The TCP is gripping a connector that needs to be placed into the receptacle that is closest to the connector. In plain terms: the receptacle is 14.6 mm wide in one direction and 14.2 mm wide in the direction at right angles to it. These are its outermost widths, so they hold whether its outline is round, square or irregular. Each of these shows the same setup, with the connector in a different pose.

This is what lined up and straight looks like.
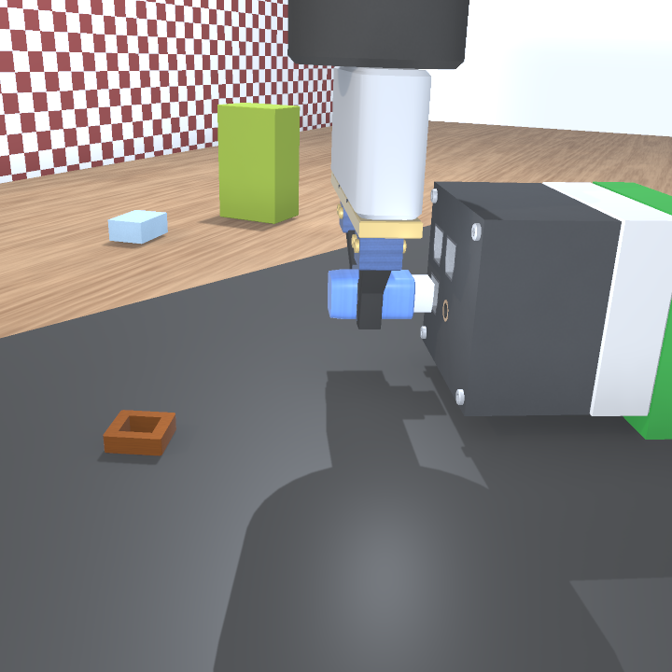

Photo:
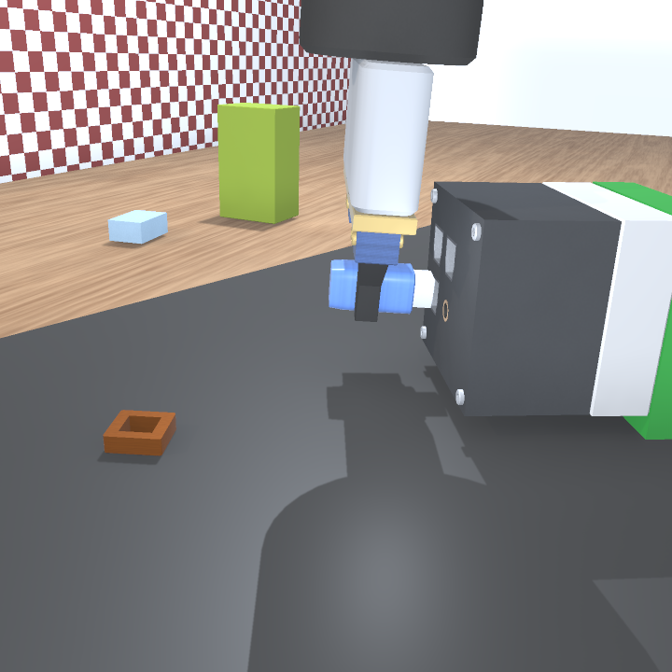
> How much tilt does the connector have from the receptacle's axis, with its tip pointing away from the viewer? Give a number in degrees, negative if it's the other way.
-3
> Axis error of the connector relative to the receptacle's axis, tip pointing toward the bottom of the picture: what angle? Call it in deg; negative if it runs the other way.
+4
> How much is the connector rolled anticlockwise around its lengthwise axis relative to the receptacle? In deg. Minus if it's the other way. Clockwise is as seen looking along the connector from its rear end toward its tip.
-2
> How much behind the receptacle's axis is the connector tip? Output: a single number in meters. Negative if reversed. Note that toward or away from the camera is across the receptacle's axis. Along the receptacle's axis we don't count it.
-0.0005
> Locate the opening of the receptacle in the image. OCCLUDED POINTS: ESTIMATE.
x=434, y=294

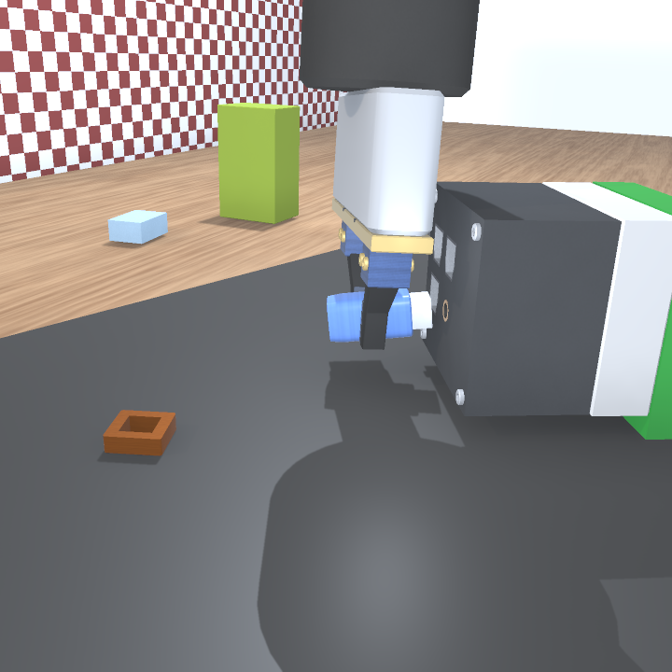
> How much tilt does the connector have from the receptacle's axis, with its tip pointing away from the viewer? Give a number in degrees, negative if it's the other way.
-7
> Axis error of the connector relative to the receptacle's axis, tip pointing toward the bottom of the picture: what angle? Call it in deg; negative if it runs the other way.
-5
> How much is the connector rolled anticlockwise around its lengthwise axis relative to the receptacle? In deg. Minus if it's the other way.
+4
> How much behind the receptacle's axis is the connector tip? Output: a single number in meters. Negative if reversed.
-0.0021
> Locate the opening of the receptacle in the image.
x=434, y=294

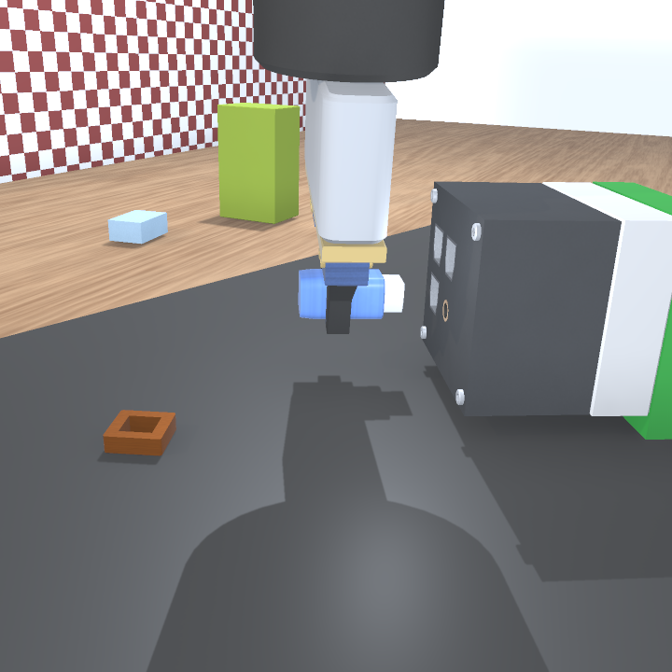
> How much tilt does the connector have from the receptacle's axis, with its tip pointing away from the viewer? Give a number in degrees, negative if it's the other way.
0
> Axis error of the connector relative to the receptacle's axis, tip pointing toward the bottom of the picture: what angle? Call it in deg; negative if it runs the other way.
0
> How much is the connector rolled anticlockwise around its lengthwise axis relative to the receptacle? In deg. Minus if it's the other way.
0
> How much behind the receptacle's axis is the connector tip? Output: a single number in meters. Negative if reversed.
0.0000
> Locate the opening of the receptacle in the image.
x=434, y=294

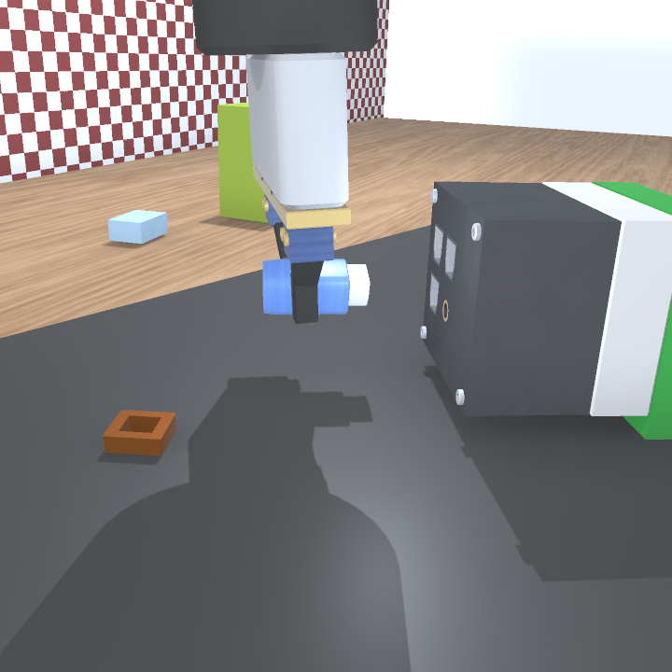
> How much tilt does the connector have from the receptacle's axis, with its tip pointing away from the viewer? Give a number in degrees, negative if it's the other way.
+1
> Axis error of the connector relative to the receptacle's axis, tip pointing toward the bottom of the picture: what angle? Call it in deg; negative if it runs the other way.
-1
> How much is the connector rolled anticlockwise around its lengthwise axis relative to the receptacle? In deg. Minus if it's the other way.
-17
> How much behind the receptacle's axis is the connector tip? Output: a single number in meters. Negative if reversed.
-0.0028
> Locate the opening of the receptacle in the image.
x=434, y=294
